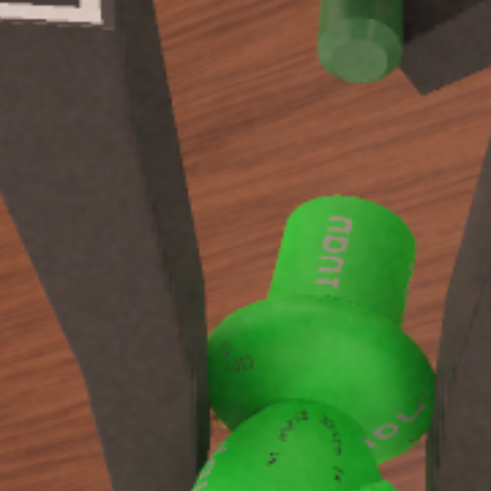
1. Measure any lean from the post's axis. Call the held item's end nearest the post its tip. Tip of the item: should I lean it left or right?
Left.
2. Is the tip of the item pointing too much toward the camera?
Yes
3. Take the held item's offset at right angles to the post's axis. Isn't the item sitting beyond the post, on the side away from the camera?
Yes
